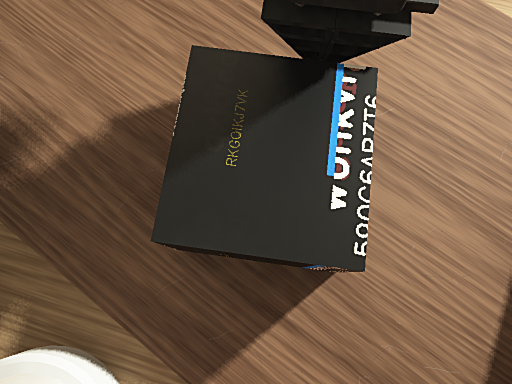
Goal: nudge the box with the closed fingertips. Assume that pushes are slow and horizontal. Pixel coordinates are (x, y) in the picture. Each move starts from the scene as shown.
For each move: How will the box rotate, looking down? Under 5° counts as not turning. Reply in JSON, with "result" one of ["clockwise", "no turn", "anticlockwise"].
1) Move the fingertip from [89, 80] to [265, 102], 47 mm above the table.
{"result": "clockwise"}
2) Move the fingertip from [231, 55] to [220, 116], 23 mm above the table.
{"result": "anticlockwise"}
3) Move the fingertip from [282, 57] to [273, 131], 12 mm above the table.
{"result": "no turn"}
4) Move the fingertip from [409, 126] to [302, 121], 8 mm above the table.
{"result": "anticlockwise"}
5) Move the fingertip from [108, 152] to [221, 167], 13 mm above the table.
{"result": "no turn"}
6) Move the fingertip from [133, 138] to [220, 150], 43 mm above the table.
{"result": "no turn"}
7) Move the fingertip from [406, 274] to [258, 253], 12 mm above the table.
{"result": "clockwise"}
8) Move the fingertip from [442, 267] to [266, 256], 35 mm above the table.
{"result": "clockwise"}
